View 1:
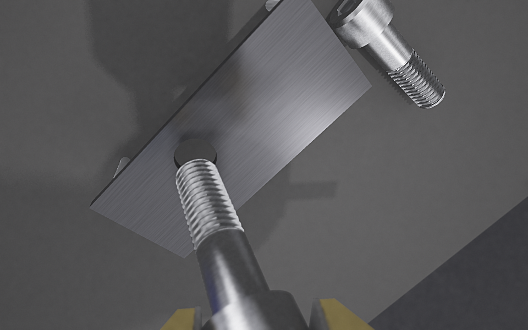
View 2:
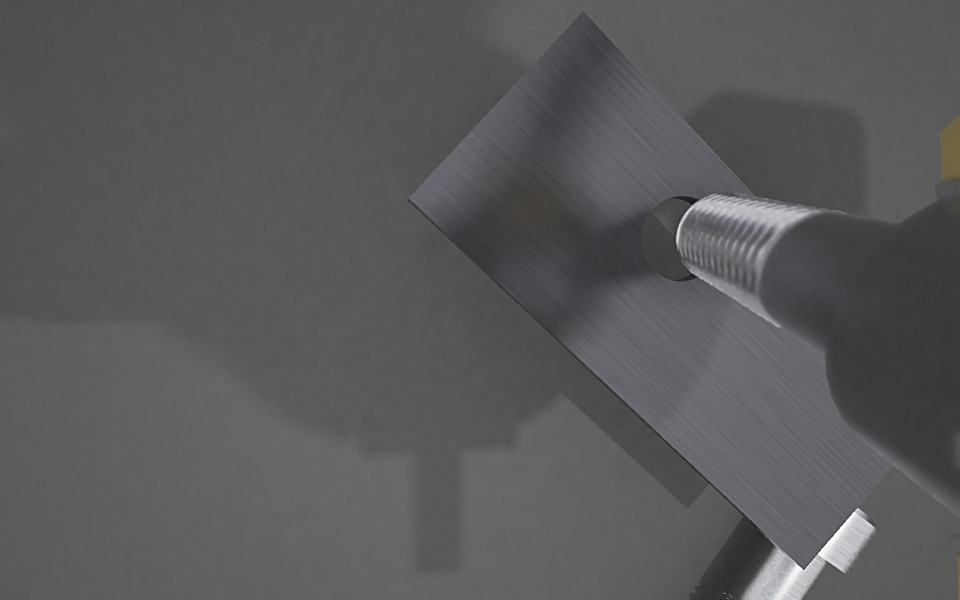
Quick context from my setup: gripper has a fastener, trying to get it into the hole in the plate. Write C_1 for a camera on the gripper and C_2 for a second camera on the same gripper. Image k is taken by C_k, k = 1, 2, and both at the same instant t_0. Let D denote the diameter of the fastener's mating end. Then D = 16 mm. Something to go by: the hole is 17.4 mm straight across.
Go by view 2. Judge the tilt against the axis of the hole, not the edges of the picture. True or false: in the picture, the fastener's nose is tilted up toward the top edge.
True
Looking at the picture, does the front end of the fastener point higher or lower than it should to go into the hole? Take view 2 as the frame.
higher
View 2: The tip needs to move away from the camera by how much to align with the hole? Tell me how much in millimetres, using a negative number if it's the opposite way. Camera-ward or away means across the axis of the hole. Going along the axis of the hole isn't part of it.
+0.1
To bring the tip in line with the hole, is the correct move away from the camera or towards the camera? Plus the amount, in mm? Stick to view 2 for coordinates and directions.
Away, 0.1 mm
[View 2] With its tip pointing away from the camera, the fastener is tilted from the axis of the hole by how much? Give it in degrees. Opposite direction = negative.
+10.7
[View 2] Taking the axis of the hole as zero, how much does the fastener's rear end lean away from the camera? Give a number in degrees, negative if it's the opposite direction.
-10.7
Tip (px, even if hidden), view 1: (196, 174)
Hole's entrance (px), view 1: (195, 157)
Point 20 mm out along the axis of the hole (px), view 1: (196, 183)
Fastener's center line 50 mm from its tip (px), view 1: (239, 295)
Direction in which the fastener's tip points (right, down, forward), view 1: [-0.38, -0.60, 0.70]
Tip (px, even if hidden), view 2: (718, 236)
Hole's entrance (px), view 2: (681, 238)
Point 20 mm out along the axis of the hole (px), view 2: (740, 234)
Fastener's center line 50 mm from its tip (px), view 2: (918, 312)
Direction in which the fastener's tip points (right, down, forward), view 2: [0.03, -0.26, 0.97]
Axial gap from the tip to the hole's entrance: 13.3 mm
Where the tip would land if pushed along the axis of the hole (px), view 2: (681, 238)
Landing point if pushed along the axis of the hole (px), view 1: (195, 158)
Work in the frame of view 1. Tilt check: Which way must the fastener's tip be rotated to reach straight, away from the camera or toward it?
The tip must be rotated 9.9° away from the camera.
